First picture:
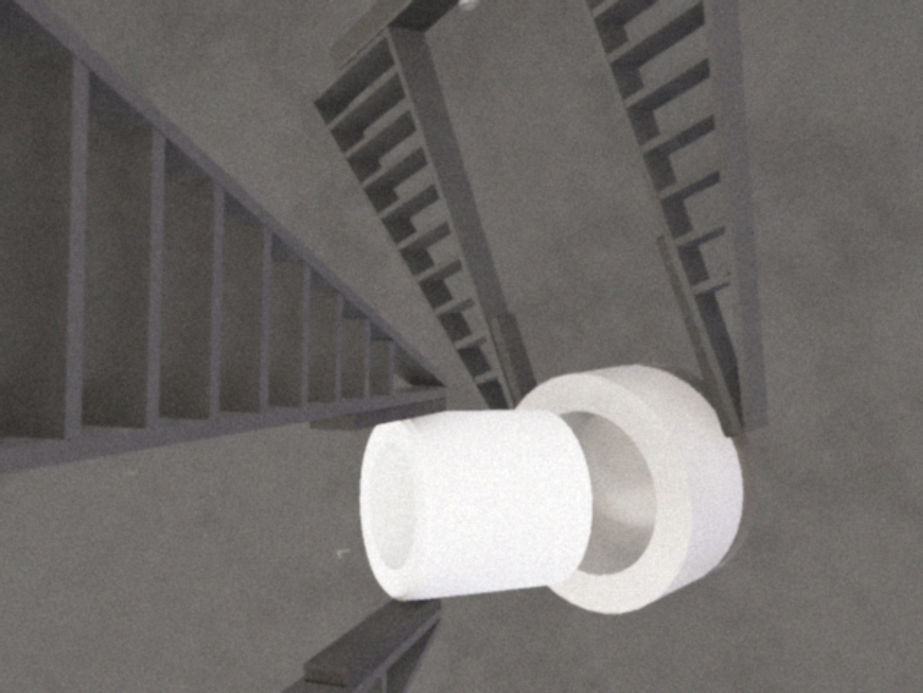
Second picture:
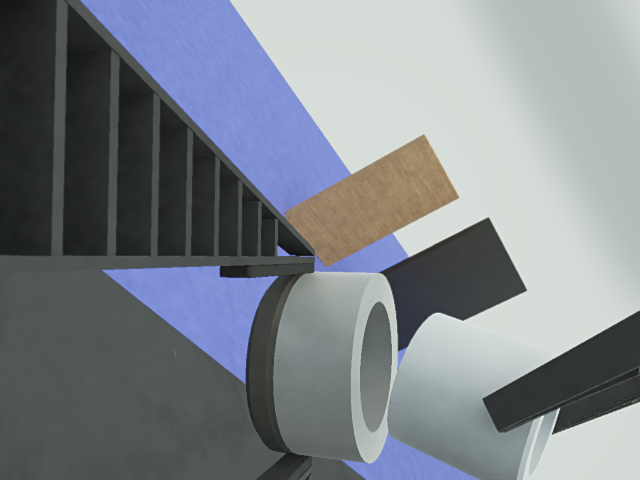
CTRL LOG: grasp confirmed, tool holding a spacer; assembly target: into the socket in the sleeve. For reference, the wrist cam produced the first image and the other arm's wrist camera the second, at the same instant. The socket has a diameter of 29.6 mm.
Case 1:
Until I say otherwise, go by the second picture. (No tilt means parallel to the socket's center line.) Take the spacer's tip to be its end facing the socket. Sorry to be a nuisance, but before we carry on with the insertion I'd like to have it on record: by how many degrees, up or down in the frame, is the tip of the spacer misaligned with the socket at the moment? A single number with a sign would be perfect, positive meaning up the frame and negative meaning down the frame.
+17°

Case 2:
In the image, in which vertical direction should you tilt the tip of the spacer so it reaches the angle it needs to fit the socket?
Down

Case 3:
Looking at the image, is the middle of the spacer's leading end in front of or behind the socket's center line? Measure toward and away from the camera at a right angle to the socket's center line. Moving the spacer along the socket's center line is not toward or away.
in front

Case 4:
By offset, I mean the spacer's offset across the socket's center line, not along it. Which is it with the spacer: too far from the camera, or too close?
Too close to the camera, 1 mm.

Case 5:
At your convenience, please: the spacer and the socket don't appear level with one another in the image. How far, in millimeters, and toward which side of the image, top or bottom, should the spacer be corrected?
Toward the top, 2 mm

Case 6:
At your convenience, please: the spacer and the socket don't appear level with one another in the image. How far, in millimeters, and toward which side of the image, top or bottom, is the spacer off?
Toward the bottom, 2 mm

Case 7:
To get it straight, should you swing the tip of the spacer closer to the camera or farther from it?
closer

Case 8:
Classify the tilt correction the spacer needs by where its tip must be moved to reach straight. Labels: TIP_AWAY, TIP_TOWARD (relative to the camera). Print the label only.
TIP_TOWARD
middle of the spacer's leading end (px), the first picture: (542, 495)
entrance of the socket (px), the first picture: (586, 493)
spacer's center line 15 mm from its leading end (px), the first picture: (464, 500)
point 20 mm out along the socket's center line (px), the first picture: (511, 516)
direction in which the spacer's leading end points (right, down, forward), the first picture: [0.89, 0.02, 0.45]
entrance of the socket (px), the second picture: (377, 365)
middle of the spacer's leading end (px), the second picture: (419, 375)
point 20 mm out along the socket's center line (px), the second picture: (465, 372)
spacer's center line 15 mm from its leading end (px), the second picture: (483, 402)
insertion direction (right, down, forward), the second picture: [-0.94, 0.00, 0.34]
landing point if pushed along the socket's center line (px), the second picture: (375, 372)
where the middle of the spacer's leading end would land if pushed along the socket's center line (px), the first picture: (578, 485)
